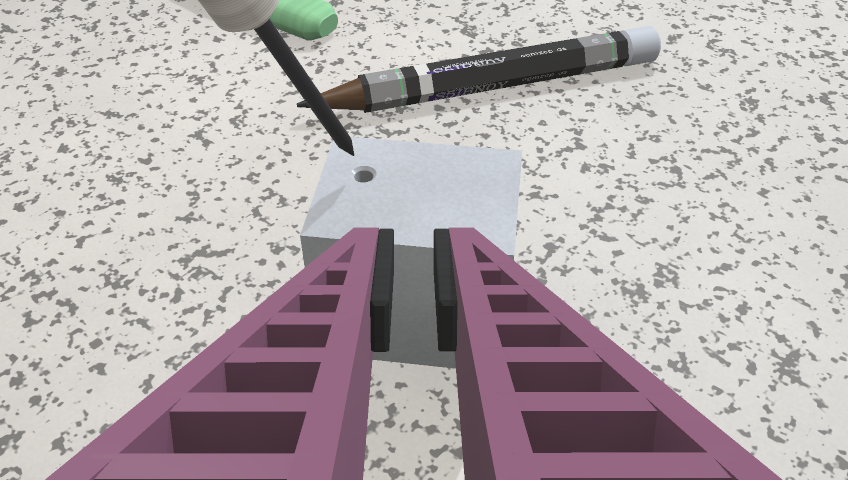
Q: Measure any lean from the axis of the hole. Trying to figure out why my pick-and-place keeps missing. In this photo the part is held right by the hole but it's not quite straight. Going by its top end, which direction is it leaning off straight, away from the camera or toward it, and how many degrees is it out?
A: Toward the camera, 15.0°
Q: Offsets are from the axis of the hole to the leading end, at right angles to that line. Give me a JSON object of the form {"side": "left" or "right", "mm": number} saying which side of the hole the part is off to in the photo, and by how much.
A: {"side": "left", "mm": 1.6}
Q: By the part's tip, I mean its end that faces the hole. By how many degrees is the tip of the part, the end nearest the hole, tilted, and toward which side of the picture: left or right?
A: 19.5° to the right
